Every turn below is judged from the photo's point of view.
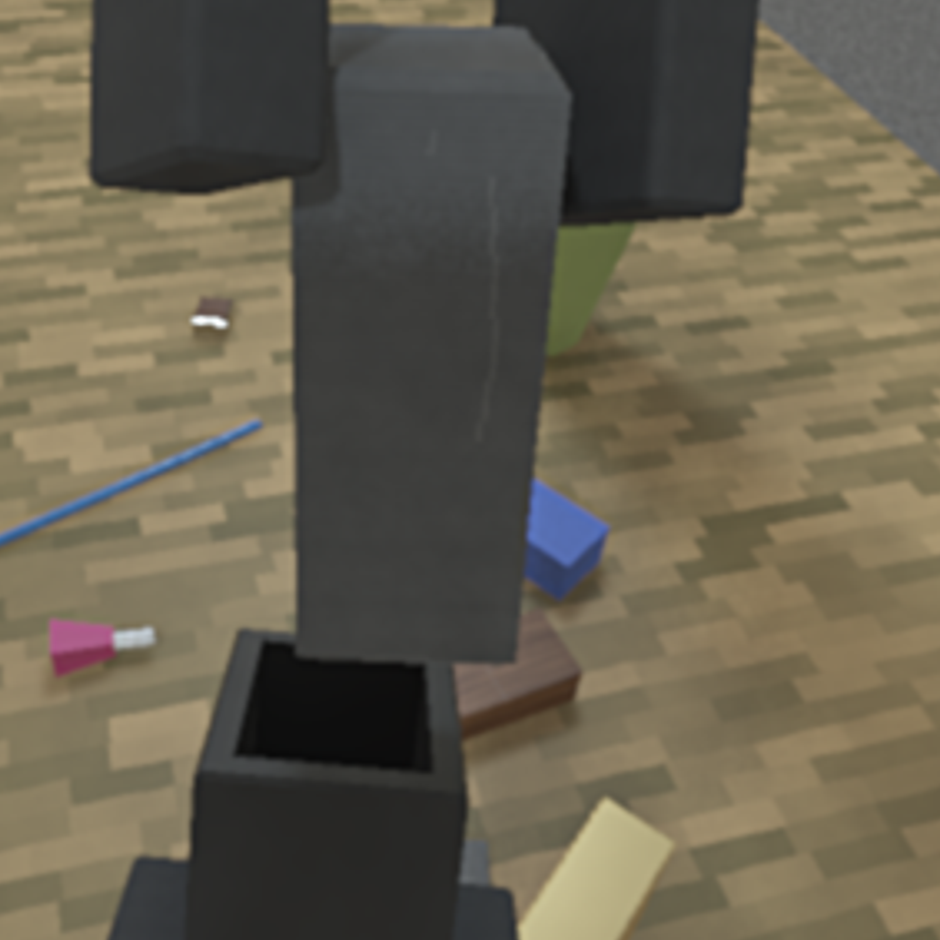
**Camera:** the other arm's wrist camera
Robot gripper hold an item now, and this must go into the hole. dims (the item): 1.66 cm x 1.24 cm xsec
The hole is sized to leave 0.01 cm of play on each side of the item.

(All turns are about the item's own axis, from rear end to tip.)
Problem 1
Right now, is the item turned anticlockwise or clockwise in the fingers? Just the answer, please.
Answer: Clockwise
